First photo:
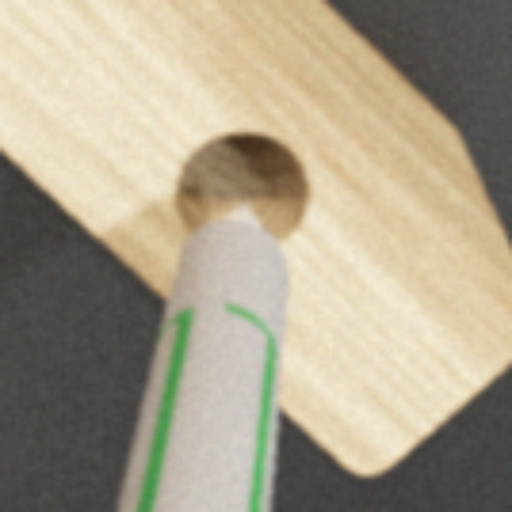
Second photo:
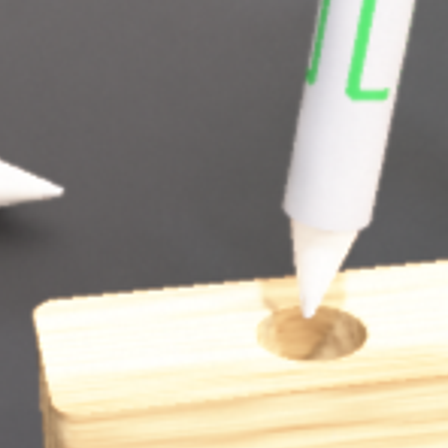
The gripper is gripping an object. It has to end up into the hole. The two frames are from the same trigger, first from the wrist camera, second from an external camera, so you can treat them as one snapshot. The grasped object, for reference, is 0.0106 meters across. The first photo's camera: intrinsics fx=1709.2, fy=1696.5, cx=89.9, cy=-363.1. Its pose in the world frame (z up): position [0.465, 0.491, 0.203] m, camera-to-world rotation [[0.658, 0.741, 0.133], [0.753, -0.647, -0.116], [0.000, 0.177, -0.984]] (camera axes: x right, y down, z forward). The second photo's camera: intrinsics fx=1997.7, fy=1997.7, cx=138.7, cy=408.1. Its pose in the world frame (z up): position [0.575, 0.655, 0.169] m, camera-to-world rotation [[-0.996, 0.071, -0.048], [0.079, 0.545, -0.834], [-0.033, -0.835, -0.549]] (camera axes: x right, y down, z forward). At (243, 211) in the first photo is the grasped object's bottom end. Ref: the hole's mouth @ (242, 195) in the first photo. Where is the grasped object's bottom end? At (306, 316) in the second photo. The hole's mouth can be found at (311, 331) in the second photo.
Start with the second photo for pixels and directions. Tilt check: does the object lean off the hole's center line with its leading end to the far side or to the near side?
Near side
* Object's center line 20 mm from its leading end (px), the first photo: (228, 304)
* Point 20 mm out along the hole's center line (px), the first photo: (261, 304)
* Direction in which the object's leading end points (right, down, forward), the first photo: [0.16, -0.09, 0.98]
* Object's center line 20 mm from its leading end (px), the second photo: (335, 166)
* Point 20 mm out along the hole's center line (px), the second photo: (313, 186)
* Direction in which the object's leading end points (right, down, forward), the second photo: [-0.13, 0.87, 0.48]
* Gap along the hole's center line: 1.9 mm
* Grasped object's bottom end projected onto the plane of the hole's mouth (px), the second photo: (306, 329)
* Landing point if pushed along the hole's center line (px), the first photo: (242, 201)
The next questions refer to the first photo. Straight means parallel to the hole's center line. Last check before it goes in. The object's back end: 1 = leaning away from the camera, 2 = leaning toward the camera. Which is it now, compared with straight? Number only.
2
